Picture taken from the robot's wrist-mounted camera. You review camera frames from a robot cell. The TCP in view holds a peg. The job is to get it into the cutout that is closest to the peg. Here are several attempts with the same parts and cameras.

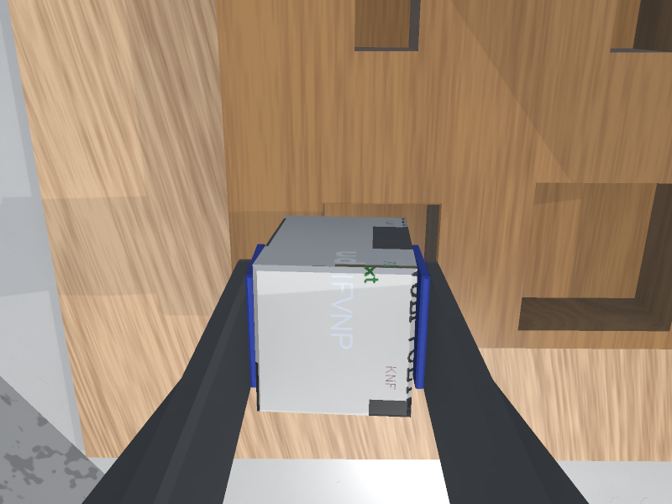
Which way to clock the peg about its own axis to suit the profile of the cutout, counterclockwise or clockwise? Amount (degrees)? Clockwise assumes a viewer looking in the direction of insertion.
0.0°

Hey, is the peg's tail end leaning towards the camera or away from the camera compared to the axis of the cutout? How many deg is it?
towards, 5.7°

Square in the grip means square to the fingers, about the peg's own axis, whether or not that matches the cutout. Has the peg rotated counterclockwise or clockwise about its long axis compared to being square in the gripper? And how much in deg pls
clockwise, 0.2°

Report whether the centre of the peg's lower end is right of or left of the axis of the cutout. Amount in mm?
left, 8.5 mm

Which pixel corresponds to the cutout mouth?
(379, 259)

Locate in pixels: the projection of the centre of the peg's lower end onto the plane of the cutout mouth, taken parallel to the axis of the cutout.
(344, 261)

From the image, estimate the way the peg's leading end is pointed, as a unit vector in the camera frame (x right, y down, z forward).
[0.06, -0.26, 0.96]

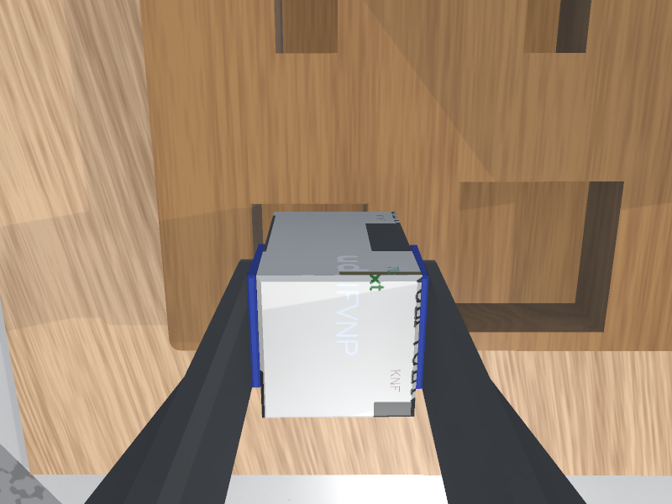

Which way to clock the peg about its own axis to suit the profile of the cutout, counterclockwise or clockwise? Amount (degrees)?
counterclockwise, 0.3°

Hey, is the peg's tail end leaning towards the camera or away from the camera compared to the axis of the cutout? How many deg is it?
away, 2.2°

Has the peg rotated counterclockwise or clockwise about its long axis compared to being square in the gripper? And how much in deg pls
0.0°

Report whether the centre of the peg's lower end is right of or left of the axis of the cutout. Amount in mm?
right, 6.1 mm

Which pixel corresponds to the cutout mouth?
(309, 259)

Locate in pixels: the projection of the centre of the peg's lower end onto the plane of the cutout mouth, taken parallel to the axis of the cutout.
(334, 257)

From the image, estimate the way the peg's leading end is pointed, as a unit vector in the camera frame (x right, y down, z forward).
[-0.02, -0.33, 0.94]

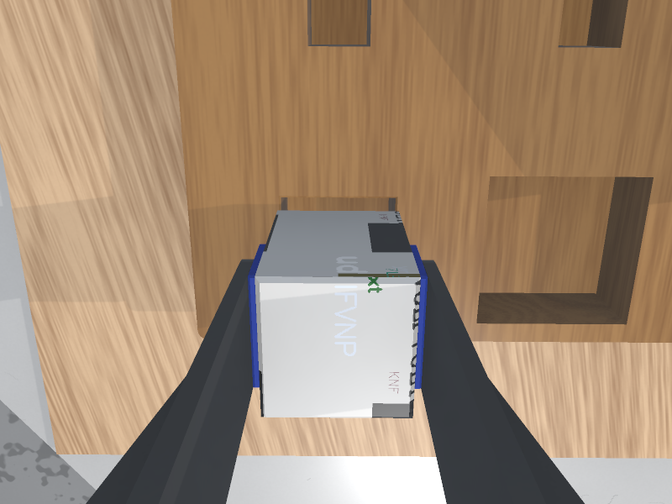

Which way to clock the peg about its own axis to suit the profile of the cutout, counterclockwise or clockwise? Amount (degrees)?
0.0°

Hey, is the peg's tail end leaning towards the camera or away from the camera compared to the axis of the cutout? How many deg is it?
0.0°

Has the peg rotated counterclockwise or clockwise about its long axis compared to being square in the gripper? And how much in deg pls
0.0°

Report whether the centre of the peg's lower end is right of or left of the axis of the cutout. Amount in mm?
0.0 mm

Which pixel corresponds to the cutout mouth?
(337, 252)

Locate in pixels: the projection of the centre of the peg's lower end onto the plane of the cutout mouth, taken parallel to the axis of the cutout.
(337, 252)

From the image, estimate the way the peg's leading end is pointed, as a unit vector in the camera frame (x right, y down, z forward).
[0.00, -0.34, 0.94]

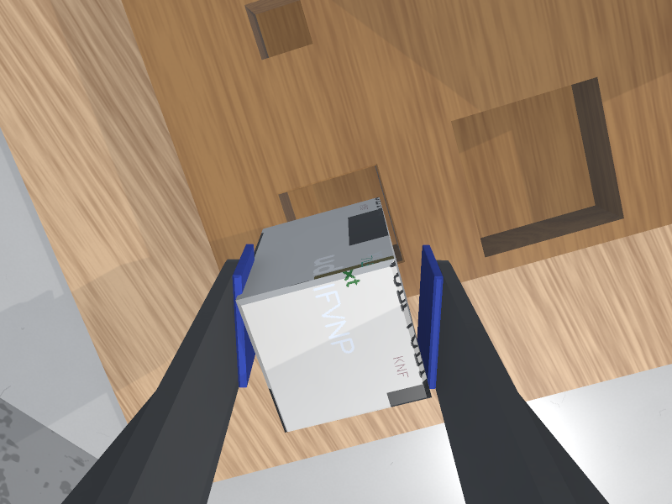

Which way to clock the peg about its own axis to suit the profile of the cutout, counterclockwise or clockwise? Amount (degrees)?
counterclockwise, 0.9°

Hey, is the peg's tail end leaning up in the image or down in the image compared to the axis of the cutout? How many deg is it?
down, 5.3°

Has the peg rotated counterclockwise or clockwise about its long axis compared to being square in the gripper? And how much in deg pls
counterclockwise, 16.2°

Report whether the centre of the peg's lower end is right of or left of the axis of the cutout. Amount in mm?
left, 0.8 mm

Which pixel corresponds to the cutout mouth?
(341, 228)

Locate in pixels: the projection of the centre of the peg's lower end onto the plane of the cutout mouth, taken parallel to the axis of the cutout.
(338, 238)

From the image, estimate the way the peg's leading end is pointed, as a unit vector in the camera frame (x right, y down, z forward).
[0.00, -0.34, 0.94]

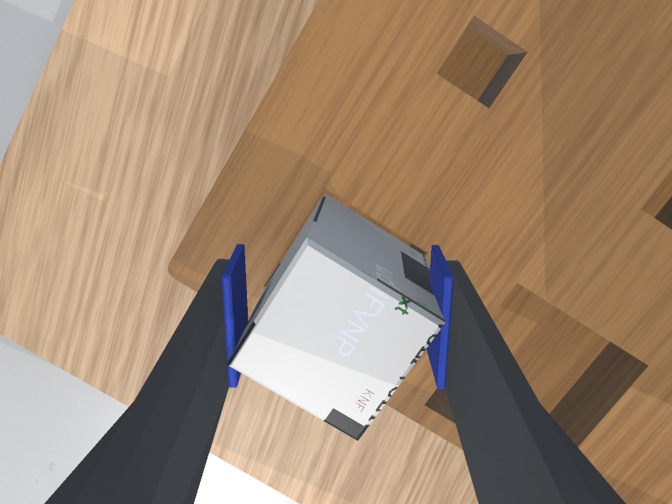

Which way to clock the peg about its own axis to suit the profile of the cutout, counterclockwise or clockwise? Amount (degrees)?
0.0°

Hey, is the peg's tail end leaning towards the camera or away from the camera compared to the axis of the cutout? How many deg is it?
away, 0.1°

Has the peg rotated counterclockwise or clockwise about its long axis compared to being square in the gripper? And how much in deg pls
clockwise, 31.7°

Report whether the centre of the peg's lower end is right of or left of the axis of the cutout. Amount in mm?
0.0 mm

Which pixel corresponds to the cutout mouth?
(344, 269)

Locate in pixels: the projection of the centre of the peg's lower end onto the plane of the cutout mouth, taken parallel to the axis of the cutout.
(344, 268)

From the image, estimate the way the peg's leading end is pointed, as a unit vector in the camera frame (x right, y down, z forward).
[0.06, -0.27, 0.96]
